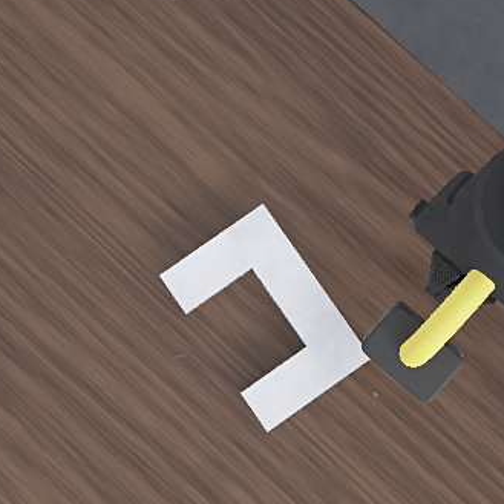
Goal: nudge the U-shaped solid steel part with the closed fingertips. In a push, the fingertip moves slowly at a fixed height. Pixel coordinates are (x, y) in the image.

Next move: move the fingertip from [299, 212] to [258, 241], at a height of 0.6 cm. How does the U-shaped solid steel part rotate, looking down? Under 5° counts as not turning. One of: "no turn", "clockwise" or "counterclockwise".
counterclockwise
